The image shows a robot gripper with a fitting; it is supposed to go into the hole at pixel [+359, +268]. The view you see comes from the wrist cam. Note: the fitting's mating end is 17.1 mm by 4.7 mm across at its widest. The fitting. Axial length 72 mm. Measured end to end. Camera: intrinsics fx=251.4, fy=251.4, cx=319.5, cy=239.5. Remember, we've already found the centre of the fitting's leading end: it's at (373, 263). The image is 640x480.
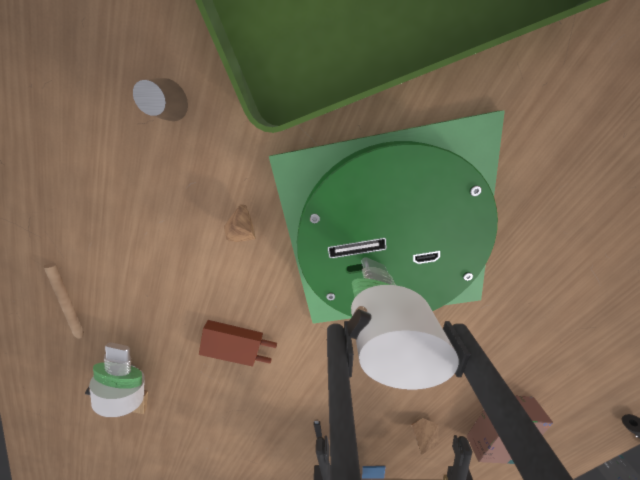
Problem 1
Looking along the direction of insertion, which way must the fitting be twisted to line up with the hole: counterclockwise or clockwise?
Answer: counterclockwise

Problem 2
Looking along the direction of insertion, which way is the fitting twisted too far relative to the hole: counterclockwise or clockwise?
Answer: clockwise

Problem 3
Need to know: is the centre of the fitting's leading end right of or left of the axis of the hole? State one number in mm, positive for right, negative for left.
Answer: +9.2

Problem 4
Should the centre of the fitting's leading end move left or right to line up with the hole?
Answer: Left

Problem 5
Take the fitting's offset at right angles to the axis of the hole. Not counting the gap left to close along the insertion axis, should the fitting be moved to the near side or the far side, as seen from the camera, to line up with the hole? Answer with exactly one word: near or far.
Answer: far

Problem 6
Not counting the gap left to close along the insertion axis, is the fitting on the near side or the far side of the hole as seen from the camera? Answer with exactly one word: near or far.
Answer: near

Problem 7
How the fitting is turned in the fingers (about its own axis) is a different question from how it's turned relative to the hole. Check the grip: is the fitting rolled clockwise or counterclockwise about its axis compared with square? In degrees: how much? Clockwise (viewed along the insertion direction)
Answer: Clockwise, 25°
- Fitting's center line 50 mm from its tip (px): (394, 320)
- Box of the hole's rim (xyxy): [346, 263, 373, 272]
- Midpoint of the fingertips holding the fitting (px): (394, 331)
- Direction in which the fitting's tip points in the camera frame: [0.00, -0.44, 0.90]
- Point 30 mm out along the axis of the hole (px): (367, 297)
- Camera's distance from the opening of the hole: 16.7 cm
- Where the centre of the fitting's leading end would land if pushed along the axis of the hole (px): (372, 262)
